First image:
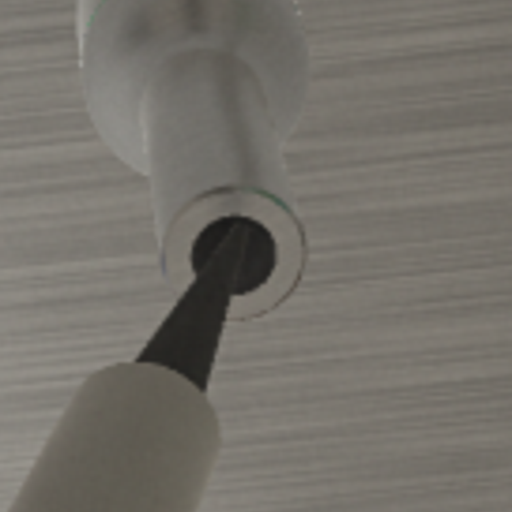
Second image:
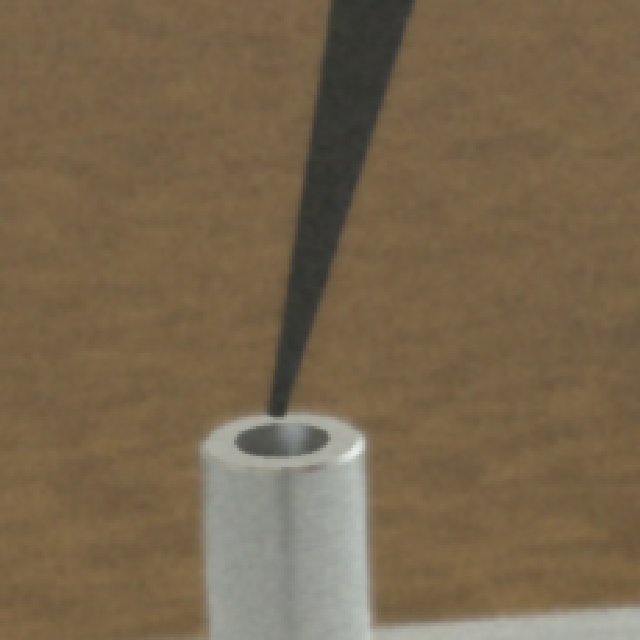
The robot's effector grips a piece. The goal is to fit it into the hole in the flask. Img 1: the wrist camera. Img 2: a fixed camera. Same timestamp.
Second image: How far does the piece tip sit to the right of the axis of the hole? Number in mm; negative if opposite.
-0.4
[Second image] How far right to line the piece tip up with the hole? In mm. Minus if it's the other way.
0.4
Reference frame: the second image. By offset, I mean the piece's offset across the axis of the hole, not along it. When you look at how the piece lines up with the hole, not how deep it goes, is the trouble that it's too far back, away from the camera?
No
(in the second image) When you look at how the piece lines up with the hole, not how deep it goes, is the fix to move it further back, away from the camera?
Yes
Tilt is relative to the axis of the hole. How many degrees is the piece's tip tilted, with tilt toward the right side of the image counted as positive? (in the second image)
-14°
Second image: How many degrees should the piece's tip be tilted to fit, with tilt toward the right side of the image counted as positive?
14°
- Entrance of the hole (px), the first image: (233, 256)
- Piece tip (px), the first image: (241, 229)
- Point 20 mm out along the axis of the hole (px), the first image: (254, 353)
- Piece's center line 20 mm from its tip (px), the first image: (193, 328)
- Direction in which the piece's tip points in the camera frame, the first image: [0.24, -0.47, 0.85]
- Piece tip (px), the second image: (275, 415)
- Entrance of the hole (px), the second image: (282, 439)
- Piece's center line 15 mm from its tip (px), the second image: (321, 219)
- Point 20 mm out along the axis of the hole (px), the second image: (272, 176)
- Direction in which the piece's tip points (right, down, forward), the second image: [-0.24, 0.93, 0.27]
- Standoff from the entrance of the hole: 3.2 mm
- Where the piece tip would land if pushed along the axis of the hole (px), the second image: (277, 457)
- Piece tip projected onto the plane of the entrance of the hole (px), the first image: (238, 215)
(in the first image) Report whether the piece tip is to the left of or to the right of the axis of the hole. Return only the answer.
Right
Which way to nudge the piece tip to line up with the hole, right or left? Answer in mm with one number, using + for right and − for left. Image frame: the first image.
-1.0
